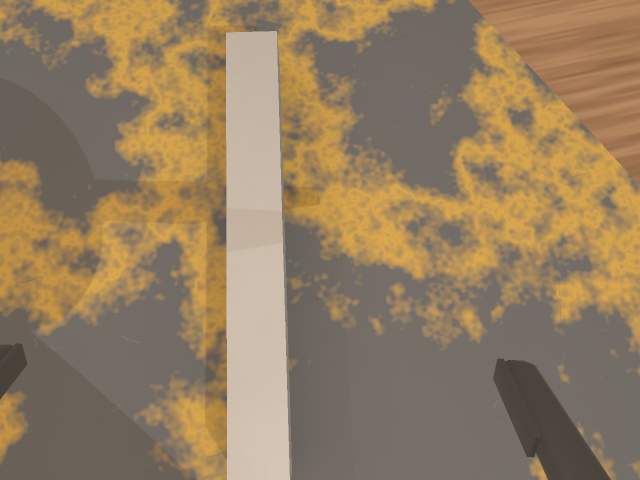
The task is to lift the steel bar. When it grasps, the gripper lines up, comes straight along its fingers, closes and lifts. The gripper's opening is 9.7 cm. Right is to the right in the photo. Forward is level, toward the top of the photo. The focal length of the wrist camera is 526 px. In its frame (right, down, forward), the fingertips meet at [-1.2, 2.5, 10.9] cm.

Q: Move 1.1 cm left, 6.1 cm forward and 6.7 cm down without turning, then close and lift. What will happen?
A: It's held firmly, and lifts cleanly.

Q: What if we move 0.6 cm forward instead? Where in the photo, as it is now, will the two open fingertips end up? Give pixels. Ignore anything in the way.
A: [29, 322] and [492, 337]

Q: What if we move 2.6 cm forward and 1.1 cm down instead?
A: [65, 245] and [469, 258]

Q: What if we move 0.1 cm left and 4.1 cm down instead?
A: [98, 357] and [442, 367]
